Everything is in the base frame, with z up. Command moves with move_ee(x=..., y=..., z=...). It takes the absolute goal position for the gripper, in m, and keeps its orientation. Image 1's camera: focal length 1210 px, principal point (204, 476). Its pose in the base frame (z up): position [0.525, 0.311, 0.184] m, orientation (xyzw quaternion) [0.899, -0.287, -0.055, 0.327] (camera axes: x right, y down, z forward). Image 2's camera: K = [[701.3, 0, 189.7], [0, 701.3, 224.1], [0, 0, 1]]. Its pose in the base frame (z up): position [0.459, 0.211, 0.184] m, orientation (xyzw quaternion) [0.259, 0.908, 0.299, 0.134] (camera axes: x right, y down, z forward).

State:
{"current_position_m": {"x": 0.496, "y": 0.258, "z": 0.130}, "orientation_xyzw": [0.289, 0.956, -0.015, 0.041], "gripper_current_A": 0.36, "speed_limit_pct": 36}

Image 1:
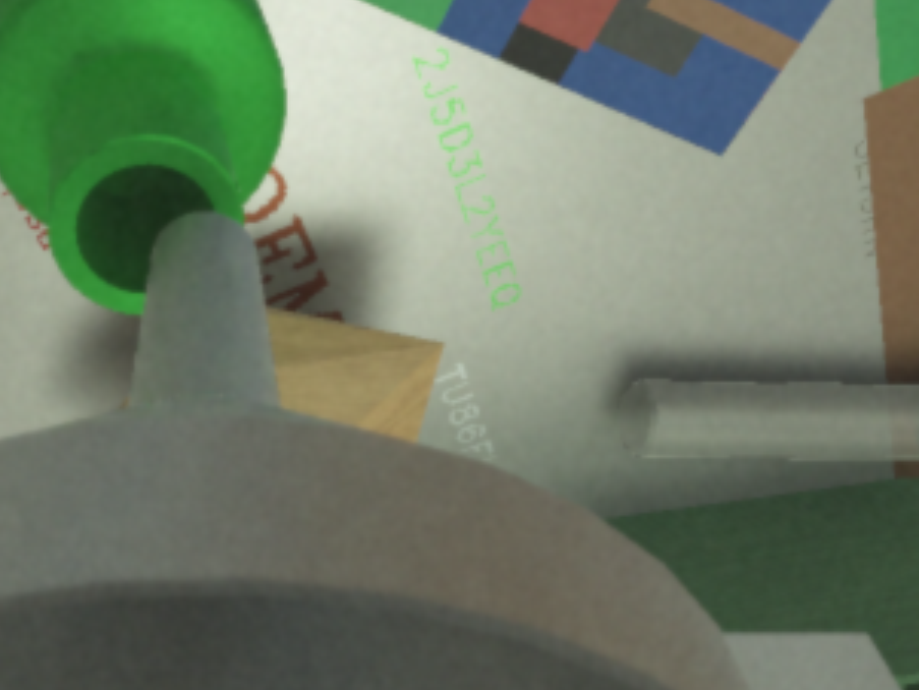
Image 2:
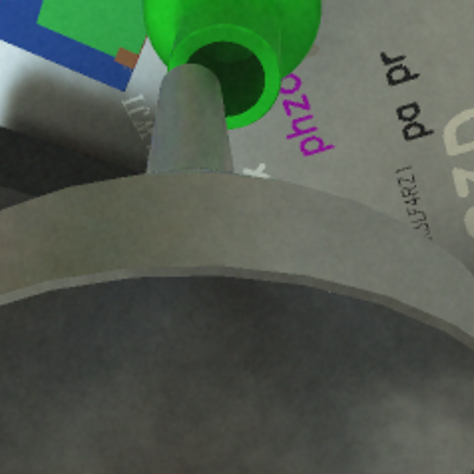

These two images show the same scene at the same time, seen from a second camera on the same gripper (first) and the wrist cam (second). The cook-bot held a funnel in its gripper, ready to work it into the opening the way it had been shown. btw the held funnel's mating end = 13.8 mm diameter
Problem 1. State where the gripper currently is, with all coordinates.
{"x": 0.496, "y": 0.258, "z": 0.130}
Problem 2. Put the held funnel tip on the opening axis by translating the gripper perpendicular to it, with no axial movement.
move_ee(x=0.492, y=0.262, z=0.130)
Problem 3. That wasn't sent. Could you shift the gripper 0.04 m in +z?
move_ee(x=0.496, y=0.258, z=0.170)
